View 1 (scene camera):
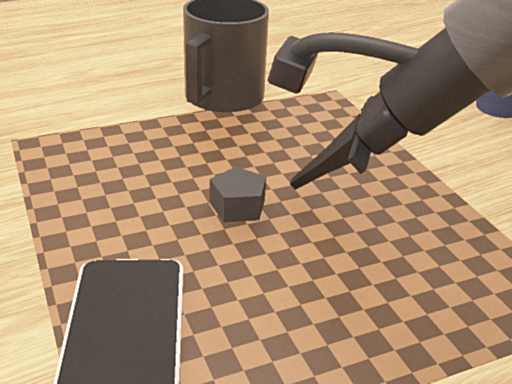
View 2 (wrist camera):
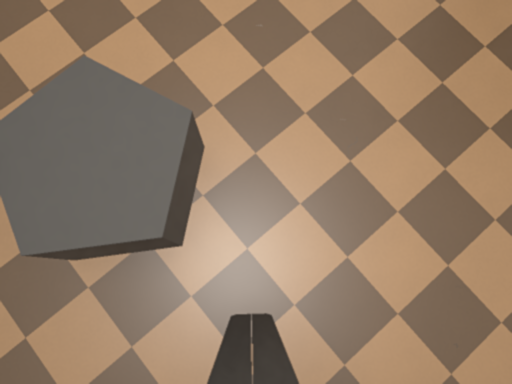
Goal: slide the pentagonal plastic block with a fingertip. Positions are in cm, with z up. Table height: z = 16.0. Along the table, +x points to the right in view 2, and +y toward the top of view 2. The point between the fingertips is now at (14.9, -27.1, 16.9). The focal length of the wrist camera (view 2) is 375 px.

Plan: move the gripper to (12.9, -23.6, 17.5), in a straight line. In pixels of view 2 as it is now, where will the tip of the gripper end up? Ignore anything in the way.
(166, 172)

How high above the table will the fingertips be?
1.5 cm

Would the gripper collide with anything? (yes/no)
yes
